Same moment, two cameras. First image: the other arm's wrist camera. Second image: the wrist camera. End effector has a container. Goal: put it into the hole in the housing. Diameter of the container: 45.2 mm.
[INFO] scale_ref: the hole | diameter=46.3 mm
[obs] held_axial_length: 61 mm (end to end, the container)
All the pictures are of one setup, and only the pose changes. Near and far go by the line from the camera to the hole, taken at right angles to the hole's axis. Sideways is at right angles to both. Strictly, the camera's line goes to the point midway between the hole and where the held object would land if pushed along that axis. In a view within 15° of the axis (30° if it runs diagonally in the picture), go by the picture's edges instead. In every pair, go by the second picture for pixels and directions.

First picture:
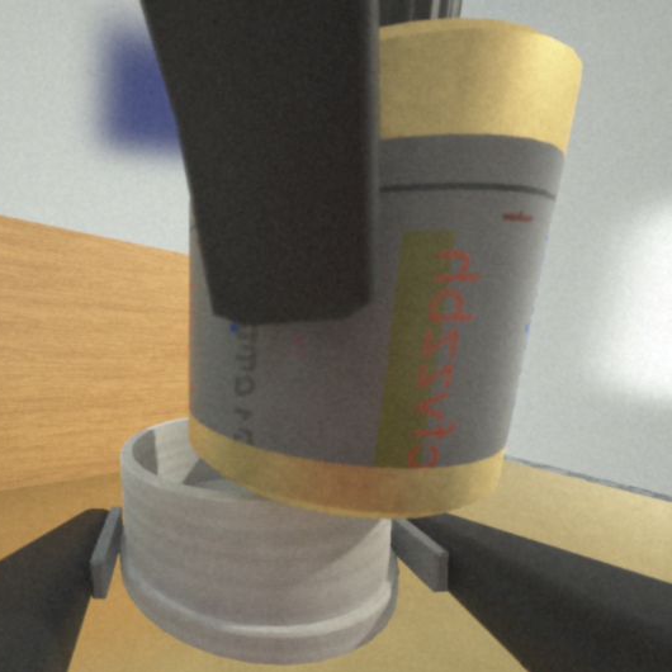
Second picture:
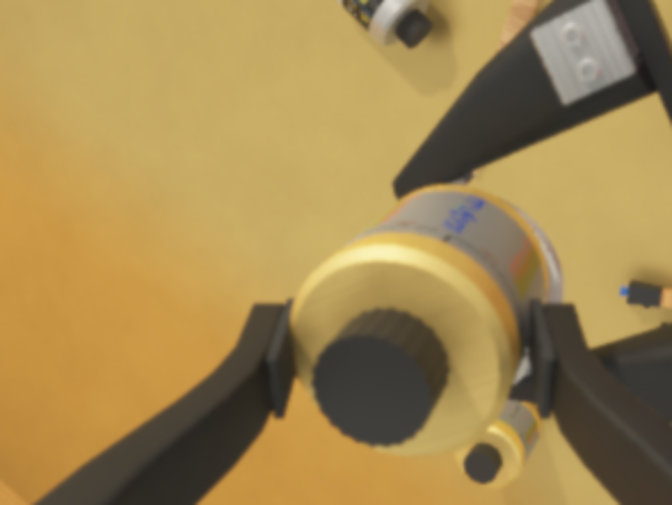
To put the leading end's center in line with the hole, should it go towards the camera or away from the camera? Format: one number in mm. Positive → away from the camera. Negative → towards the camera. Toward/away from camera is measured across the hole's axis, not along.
14.8
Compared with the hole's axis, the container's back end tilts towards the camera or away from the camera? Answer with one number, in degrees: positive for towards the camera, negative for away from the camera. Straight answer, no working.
4.7
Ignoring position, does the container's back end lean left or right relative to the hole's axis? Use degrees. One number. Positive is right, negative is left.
0.2
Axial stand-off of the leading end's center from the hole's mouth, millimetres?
2.0 mm

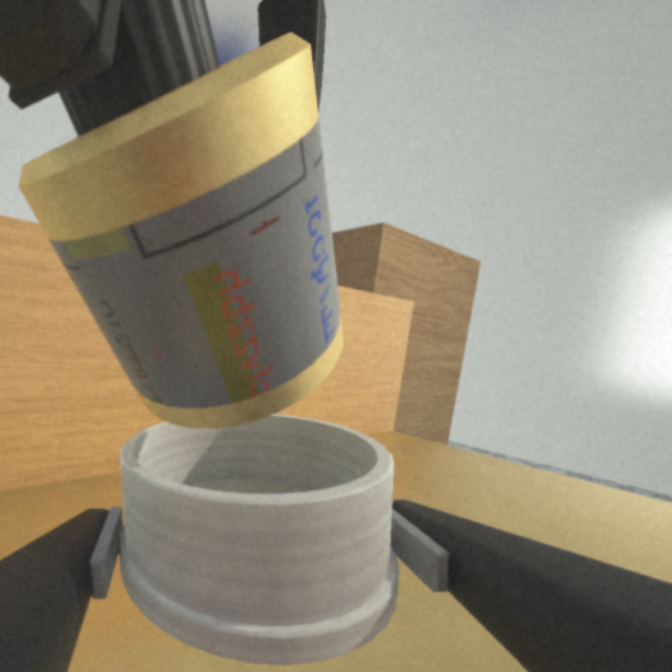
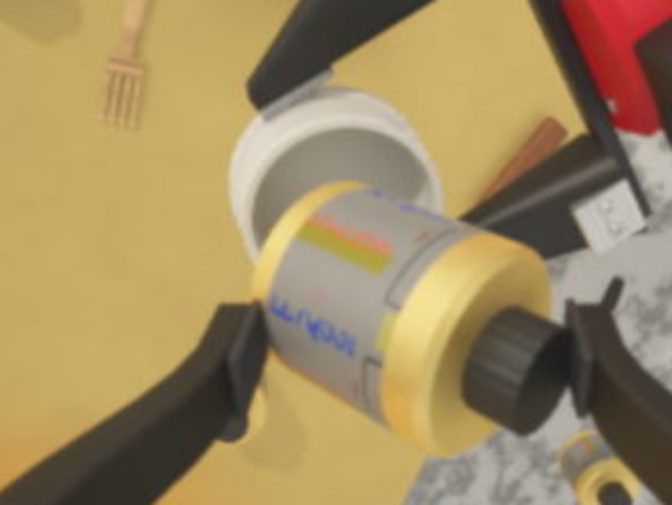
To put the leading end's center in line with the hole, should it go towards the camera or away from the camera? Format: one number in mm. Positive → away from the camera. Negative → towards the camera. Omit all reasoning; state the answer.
-3.2
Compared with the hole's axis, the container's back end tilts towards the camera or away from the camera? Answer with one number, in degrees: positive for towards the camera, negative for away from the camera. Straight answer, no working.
-13.8
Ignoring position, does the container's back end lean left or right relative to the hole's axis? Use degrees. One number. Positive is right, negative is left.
31.9
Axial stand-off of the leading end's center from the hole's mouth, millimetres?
16.2 mm

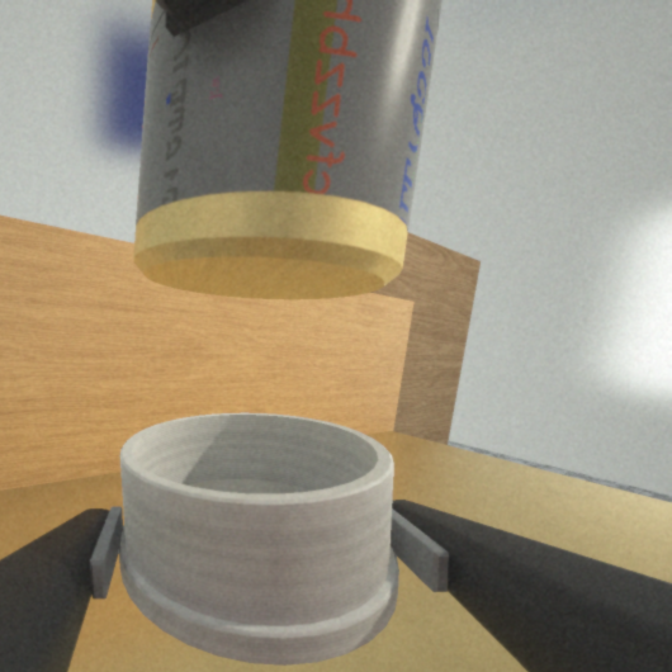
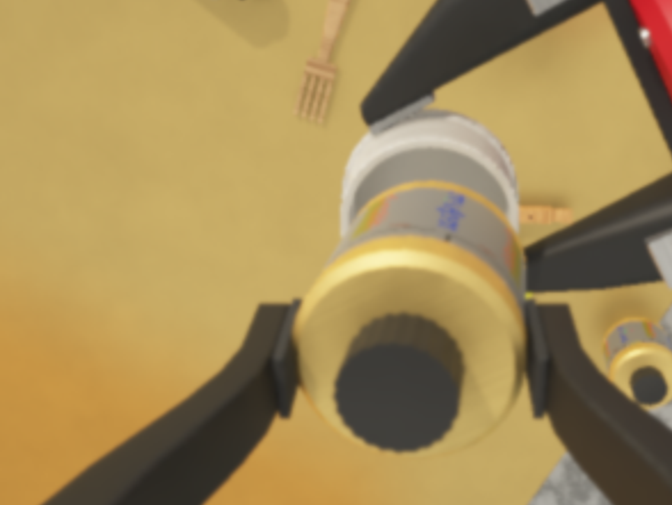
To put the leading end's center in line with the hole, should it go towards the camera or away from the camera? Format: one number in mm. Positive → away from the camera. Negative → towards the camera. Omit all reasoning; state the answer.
2.6
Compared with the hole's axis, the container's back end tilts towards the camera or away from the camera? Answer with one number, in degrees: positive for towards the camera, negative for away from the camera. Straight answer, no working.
5.0
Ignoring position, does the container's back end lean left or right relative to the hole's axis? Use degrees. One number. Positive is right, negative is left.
-6.0
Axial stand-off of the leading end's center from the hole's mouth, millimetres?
30.9 mm

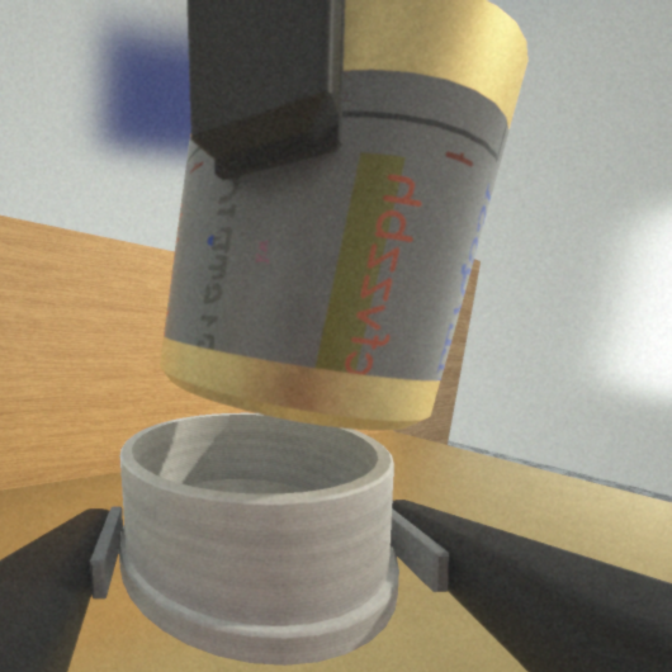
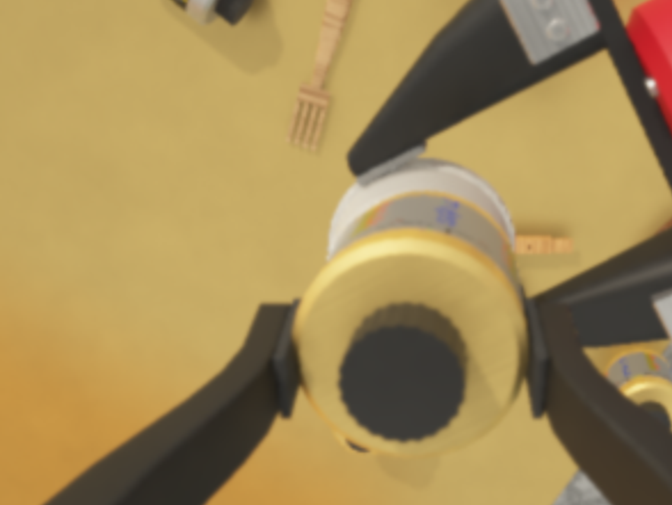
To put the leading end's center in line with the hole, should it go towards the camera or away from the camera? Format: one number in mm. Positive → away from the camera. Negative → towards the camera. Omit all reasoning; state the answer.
7.3
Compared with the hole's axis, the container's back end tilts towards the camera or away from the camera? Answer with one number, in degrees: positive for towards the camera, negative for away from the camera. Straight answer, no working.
9.7
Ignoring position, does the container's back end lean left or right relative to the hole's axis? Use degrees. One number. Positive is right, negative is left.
-3.9
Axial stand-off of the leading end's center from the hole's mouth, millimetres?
11.0 mm

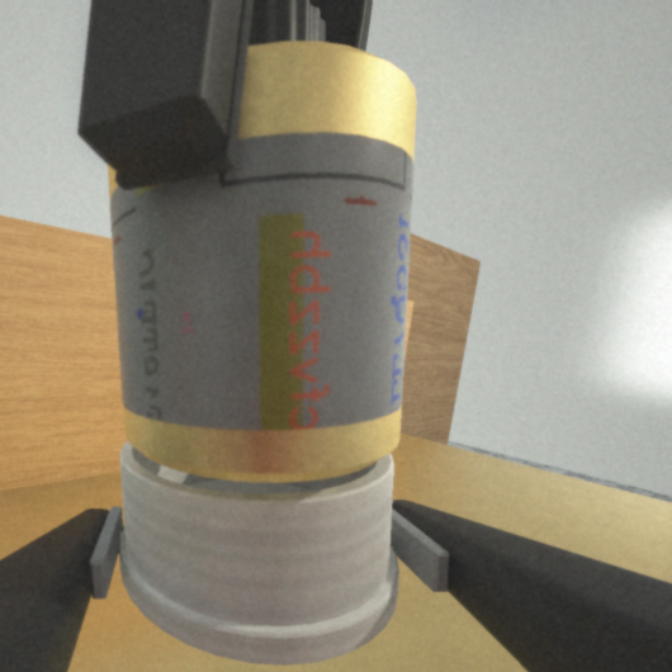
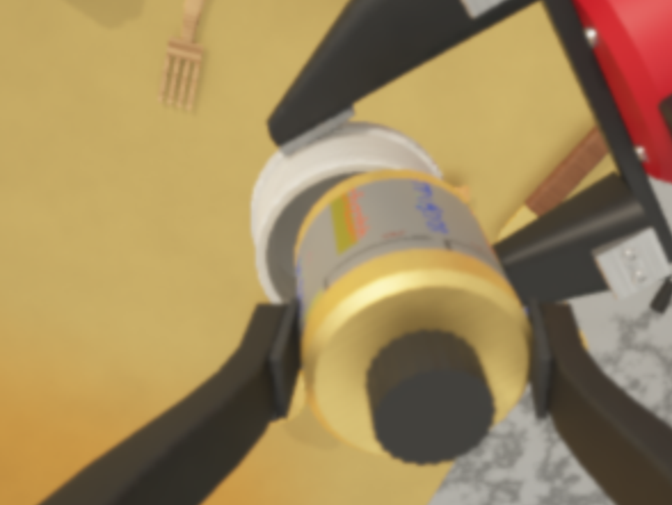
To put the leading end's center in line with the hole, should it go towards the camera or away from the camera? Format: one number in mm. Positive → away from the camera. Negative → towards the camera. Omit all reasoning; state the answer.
2.1
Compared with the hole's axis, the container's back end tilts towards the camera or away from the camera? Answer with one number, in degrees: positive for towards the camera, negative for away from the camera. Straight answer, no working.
0.0
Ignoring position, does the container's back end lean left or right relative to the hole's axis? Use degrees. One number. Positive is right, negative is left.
0.0
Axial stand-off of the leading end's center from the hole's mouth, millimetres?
4.0 mm

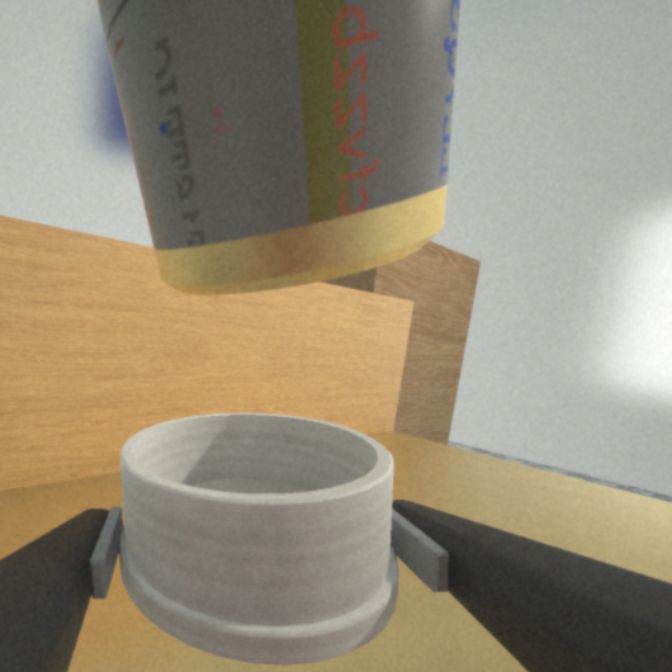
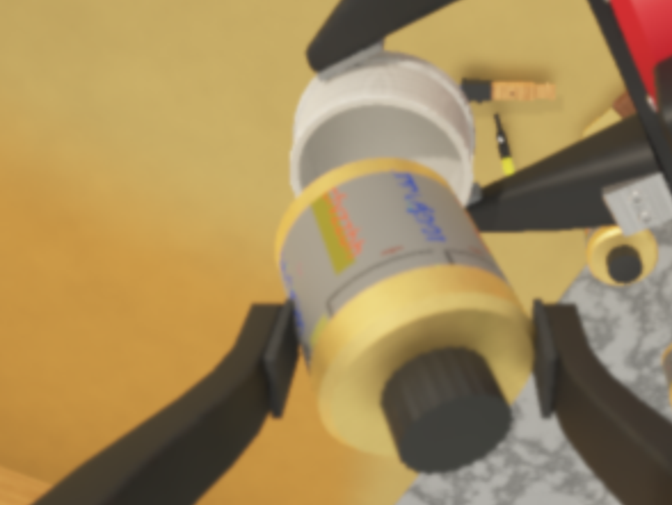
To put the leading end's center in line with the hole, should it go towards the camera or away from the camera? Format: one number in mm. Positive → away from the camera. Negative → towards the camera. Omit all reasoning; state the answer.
7.5
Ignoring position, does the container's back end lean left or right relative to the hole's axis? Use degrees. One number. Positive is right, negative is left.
18.8
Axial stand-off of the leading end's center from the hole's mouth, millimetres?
34.7 mm
